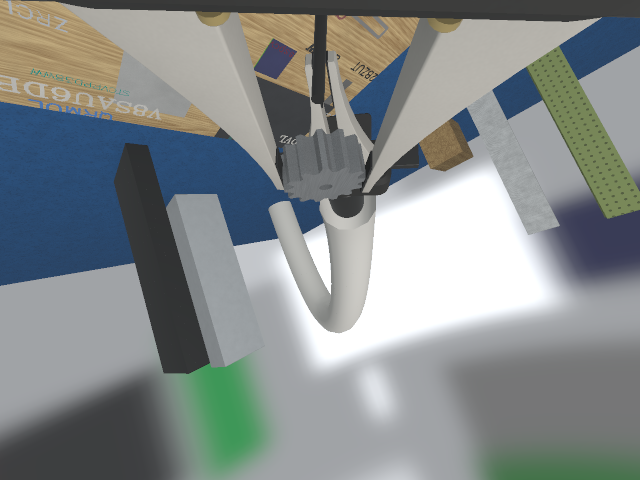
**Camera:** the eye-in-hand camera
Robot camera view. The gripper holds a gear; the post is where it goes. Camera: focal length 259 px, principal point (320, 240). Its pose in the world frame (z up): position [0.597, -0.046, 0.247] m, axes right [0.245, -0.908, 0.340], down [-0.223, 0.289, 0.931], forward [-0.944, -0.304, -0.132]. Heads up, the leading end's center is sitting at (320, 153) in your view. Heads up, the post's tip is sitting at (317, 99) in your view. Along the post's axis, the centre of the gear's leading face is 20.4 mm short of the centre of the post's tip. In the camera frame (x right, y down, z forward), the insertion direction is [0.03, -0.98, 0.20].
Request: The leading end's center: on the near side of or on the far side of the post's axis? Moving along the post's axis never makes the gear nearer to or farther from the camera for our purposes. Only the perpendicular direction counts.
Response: far side
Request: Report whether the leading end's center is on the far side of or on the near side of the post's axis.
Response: far side
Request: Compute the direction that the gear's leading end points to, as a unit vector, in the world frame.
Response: [0.01, -0.20, -0.98]
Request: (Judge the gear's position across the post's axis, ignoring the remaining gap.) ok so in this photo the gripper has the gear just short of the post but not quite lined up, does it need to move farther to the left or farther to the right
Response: farther to the left
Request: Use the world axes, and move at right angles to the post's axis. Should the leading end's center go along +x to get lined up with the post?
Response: yes
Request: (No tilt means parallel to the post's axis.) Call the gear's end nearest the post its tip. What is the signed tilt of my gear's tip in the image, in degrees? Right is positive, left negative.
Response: -10.3°
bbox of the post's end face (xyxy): [311, 94, 324, 104]
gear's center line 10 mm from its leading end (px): (323, 171)
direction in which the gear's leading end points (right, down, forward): [-0.15, -0.97, 0.18]
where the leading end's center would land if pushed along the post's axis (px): (321, 117)
